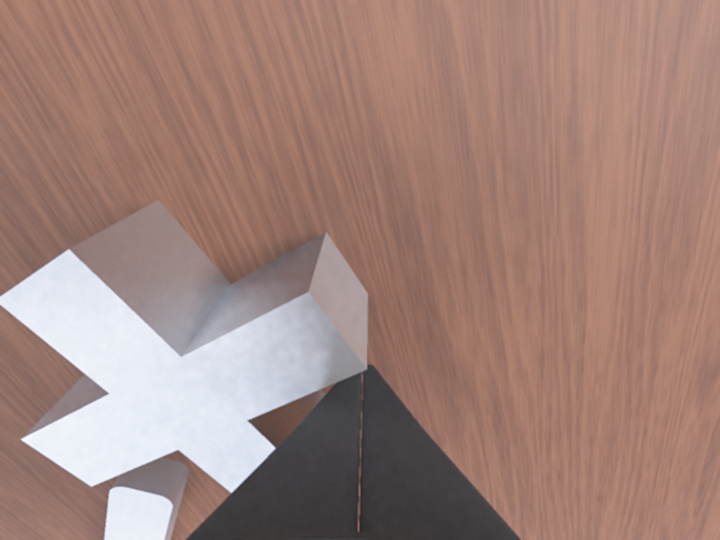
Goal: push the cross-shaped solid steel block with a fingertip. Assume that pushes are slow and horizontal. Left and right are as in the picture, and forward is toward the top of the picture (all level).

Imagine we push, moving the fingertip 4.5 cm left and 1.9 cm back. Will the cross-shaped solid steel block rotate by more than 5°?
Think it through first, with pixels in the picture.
The push goes from [362, 383] to [218, 424].
In the picture, it goes mostly left.
The center of mass is at [206, 361]. Projected to the push's height, it's at [209, 355].
The push's line passes below the center of mass.
Pushing left, below the center of mass, turns it clockwise.
Answer: Yes.

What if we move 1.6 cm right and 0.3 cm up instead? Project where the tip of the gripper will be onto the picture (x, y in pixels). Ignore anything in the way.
[420, 392]
